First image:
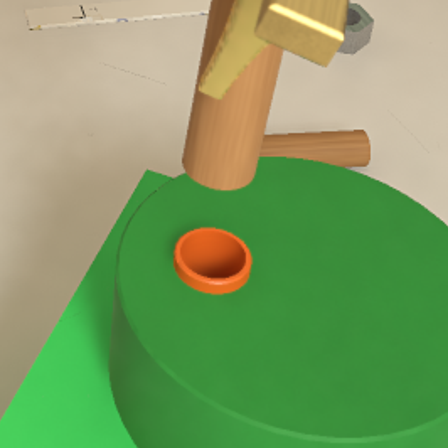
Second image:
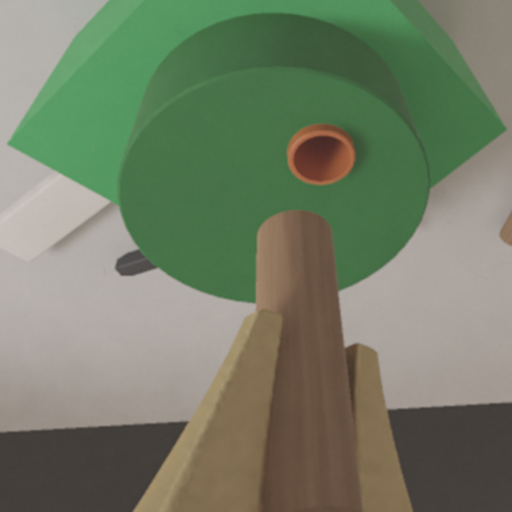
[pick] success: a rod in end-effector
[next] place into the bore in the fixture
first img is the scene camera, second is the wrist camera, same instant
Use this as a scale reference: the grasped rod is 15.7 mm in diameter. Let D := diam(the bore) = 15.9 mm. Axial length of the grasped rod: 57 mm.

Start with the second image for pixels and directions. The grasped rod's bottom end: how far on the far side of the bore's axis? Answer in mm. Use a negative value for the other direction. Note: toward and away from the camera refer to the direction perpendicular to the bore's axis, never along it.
-8
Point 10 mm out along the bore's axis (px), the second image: (325, 181)
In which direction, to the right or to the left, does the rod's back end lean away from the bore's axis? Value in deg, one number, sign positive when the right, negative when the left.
-1
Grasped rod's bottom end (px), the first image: (218, 165)
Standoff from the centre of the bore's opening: 38 mm
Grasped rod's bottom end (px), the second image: (295, 236)
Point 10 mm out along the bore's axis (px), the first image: (217, 224)
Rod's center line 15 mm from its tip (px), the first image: (229, 110)
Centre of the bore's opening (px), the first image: (213, 254)
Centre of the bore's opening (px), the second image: (322, 159)
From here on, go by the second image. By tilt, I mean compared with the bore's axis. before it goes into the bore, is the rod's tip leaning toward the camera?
yes
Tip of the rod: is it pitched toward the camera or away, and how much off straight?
Toward, 3°
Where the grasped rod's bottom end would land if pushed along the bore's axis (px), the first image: (201, 287)
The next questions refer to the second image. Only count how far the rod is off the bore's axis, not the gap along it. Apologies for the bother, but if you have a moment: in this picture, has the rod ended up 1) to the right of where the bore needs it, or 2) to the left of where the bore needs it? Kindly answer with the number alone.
2
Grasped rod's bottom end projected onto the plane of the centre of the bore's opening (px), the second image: (289, 137)
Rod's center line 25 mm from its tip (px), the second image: (299, 336)
